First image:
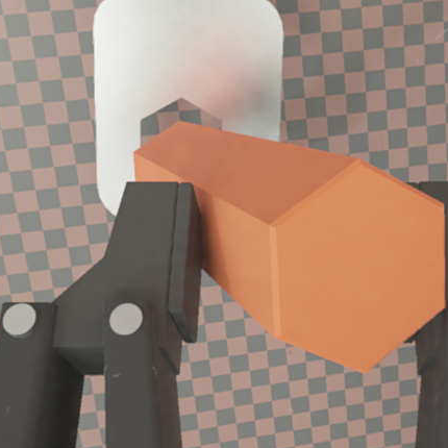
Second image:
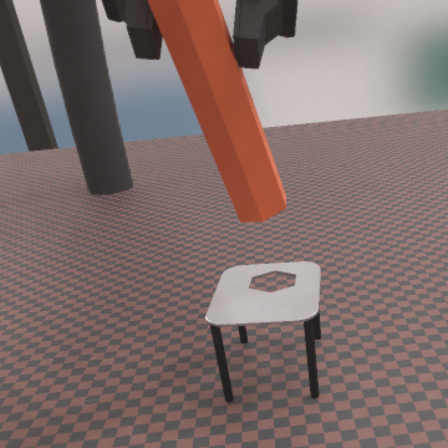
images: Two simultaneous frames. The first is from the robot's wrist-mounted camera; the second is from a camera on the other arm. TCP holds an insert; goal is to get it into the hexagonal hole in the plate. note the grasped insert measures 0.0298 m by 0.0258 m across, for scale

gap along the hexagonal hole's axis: 41.5 mm
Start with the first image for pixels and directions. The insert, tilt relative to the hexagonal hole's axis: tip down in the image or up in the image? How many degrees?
7° down
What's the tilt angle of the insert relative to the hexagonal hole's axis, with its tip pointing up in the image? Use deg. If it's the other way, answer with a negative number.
-7
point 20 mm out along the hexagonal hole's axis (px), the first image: (181, 157)
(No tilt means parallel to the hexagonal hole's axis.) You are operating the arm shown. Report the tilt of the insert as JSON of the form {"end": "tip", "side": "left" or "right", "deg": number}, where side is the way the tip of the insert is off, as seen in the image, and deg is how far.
{"end": "tip", "side": "left", "deg": 13}
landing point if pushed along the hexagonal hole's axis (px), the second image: (272, 281)
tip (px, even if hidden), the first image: (182, 175)
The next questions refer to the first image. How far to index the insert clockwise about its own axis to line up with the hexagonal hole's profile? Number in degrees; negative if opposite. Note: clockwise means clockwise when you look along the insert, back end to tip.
3
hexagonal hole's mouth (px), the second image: (272, 281)
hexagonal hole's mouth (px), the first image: (181, 143)
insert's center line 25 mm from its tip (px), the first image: (204, 187)
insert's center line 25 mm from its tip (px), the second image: (247, 165)
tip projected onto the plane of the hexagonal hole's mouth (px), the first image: (181, 143)
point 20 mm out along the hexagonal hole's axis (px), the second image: (268, 248)
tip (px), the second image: (264, 210)
